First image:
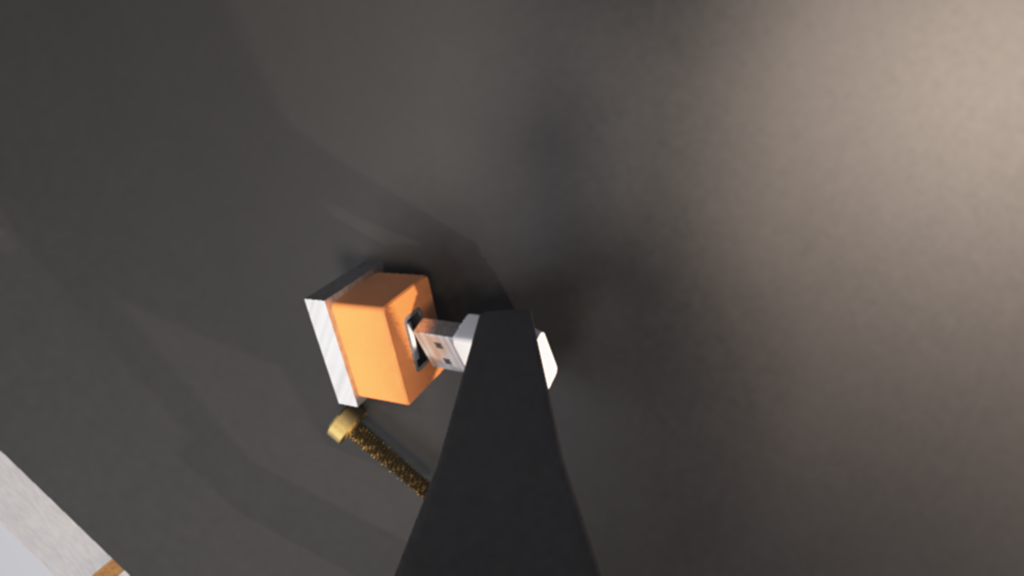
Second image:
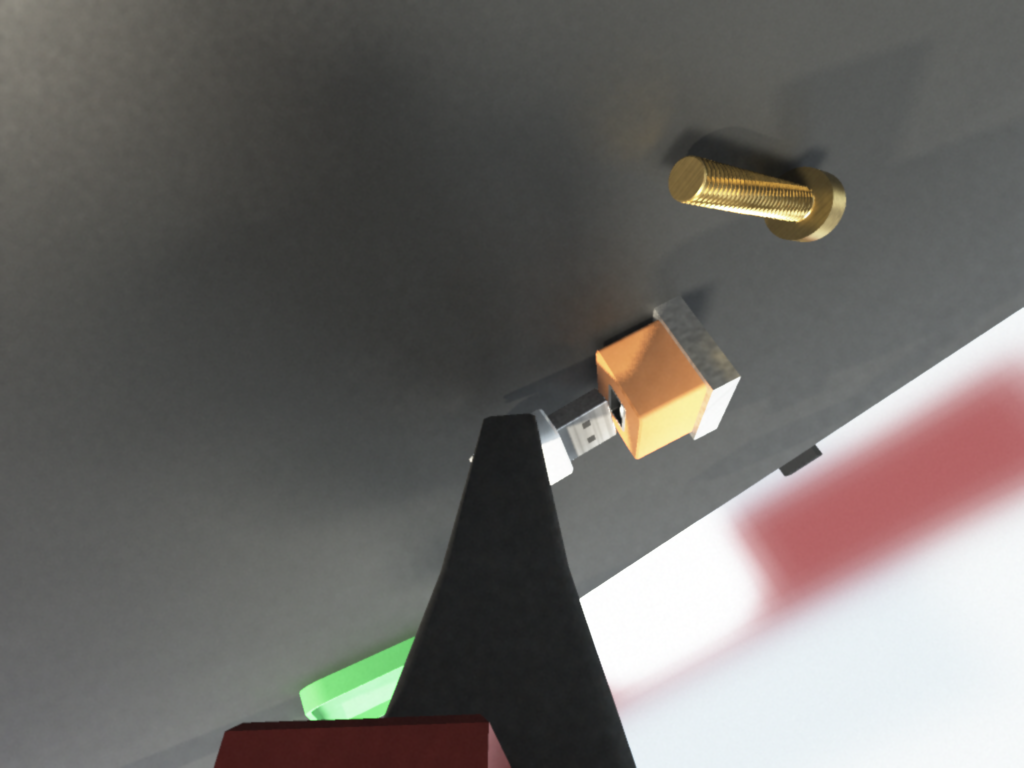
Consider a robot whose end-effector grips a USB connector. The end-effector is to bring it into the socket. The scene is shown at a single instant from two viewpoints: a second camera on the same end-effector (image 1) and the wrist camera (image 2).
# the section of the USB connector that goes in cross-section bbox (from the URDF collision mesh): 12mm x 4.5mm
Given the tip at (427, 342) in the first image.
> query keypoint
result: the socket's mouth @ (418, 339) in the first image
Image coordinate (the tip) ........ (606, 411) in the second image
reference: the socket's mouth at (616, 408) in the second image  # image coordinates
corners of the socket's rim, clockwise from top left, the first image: (406, 320), (418, 310), (429, 357), (418, 368)
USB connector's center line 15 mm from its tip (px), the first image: (483, 351)
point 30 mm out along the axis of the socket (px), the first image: (538, 354)
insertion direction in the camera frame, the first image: [-0.89, -0.06, 0.45]
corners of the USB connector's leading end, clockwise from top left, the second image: (596, 386), (607, 400), (617, 434), (606, 420)
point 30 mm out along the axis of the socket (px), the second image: (489, 474)
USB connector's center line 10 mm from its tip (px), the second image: (566, 435)
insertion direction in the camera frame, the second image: [0.89, -0.45, 0.05]
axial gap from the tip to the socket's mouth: 2.2 mm
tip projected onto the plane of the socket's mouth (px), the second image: (616, 406)
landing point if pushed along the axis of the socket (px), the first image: (419, 341)
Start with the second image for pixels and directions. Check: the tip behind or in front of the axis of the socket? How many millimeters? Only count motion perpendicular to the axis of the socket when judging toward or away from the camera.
0.5 mm in front
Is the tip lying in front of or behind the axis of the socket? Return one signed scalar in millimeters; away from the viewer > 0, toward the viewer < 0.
-0.5
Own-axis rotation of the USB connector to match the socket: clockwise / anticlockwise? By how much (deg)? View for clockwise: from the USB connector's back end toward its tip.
18° clockwise
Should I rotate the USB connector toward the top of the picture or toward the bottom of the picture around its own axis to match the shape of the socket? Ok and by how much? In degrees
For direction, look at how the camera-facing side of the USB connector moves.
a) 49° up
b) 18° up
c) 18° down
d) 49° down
c
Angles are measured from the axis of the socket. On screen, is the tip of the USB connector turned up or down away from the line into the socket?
up
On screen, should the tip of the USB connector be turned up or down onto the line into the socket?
down
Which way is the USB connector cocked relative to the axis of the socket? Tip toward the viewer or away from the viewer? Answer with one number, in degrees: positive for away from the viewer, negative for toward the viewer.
1
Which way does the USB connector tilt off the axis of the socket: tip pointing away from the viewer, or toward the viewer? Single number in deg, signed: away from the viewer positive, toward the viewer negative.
1
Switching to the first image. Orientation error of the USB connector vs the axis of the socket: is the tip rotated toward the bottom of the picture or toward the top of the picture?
up
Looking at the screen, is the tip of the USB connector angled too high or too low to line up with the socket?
Too high
